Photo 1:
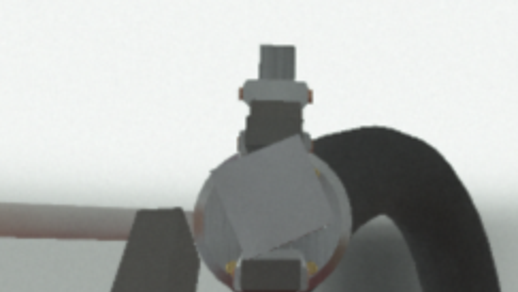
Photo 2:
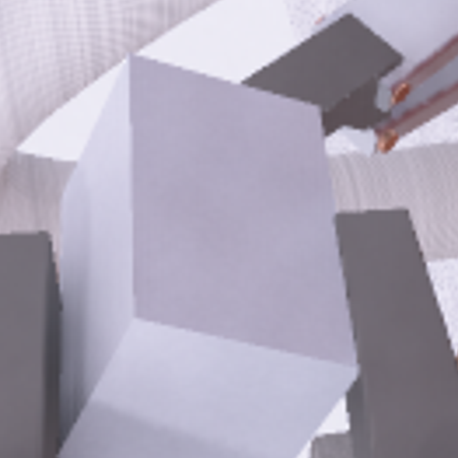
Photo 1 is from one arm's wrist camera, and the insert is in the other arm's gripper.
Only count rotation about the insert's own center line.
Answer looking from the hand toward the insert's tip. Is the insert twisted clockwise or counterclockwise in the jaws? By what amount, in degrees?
clockwise, 24°
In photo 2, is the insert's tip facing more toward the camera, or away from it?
away
